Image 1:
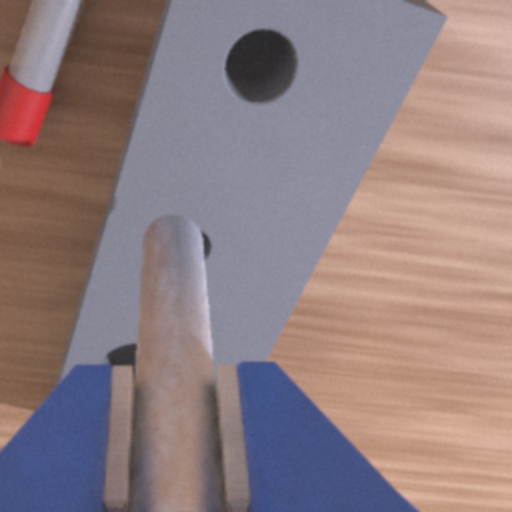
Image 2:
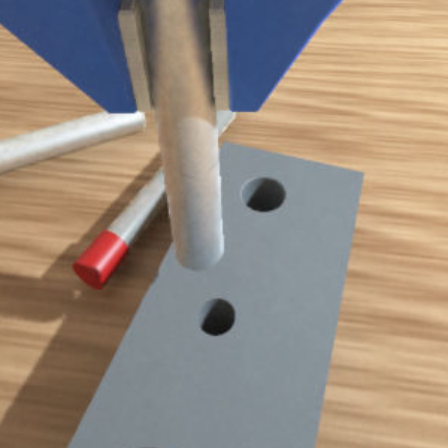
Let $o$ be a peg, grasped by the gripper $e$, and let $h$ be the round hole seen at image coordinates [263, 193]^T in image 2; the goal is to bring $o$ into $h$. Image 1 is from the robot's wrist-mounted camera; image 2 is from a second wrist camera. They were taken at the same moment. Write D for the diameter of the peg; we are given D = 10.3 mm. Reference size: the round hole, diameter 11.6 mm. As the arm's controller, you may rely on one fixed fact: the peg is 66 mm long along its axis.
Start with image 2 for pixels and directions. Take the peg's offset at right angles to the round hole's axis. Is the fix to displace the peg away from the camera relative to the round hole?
Yes
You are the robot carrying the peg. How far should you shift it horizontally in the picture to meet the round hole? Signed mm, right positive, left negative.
+15.8 mm
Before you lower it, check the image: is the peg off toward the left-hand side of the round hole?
Yes
